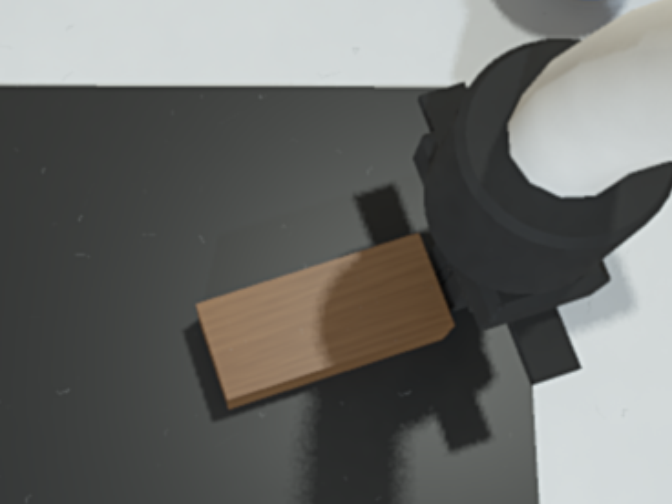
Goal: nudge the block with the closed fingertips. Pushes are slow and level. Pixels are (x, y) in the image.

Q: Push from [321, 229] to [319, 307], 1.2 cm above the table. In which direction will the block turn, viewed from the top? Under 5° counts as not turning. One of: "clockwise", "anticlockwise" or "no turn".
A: no turn
